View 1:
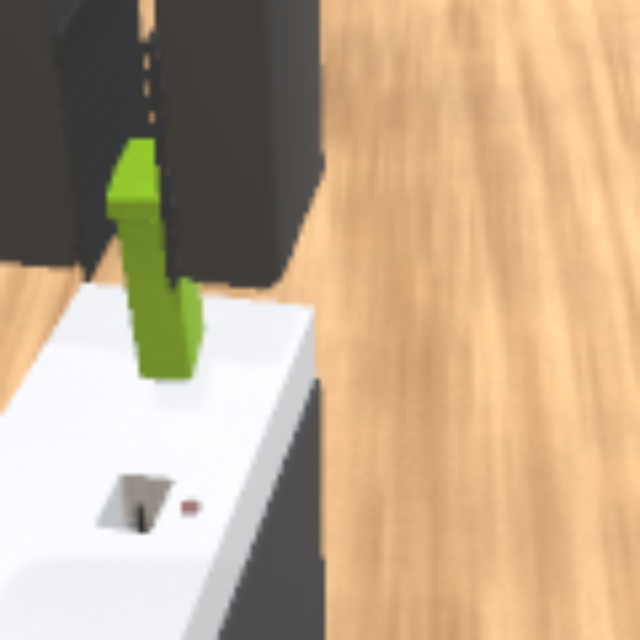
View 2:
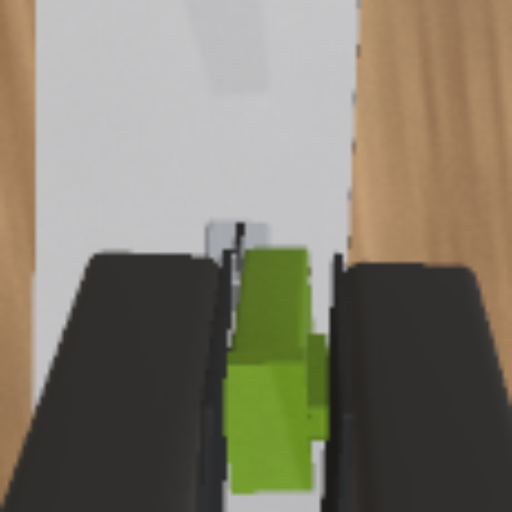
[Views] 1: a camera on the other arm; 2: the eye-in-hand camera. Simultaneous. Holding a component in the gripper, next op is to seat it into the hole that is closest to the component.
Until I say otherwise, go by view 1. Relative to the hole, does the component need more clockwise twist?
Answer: Yes.

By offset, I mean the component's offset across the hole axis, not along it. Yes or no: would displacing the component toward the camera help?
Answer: Yes

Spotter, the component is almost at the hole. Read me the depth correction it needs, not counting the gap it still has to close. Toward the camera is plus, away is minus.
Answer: +1.8 mm

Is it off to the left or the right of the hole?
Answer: right

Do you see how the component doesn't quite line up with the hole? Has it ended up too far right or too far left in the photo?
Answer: It's ended up too far right.

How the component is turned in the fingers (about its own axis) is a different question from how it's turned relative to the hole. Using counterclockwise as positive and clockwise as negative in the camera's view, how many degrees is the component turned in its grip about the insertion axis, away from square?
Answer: +6°

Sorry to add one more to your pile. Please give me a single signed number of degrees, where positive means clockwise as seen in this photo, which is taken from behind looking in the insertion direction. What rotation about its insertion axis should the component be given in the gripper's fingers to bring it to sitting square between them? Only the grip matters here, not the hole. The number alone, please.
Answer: 6

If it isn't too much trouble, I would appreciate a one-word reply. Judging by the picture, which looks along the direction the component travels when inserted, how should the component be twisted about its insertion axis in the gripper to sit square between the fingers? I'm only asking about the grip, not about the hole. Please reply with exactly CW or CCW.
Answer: CW

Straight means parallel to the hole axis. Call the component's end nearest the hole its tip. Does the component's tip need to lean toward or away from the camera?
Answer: It needs to lean toward the camera.

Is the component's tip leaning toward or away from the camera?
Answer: It's leaning away from the camera.

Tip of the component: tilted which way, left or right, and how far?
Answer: 3° to the right

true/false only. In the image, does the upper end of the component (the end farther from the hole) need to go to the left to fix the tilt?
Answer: false

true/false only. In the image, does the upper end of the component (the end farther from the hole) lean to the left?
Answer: true
